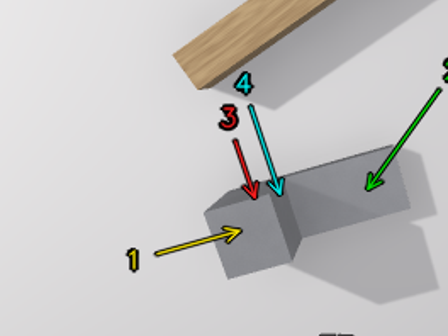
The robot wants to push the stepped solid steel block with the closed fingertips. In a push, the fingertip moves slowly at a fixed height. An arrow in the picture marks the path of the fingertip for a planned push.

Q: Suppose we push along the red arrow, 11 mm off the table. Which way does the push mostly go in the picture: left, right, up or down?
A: down

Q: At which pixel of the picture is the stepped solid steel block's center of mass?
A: (283, 214)

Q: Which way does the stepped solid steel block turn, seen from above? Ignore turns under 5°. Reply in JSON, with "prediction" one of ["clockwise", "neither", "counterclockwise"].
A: {"prediction": "counterclockwise"}
